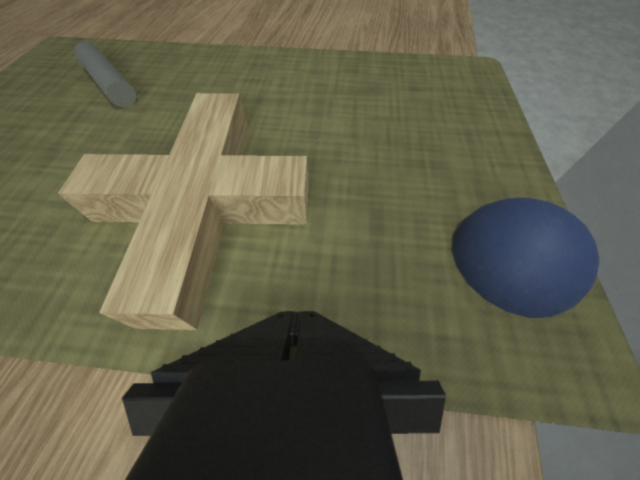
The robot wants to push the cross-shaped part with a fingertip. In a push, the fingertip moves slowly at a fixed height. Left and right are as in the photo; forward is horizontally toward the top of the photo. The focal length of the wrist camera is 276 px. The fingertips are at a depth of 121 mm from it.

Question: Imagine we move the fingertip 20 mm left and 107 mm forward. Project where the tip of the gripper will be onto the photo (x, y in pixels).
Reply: (273, 150)

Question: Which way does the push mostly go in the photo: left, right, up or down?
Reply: up

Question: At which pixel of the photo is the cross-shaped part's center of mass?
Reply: (196, 189)

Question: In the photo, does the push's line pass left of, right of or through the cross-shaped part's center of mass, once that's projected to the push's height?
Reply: Right of it

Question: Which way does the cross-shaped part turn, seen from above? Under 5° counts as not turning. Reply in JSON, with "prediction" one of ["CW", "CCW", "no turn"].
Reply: {"prediction": "CCW"}
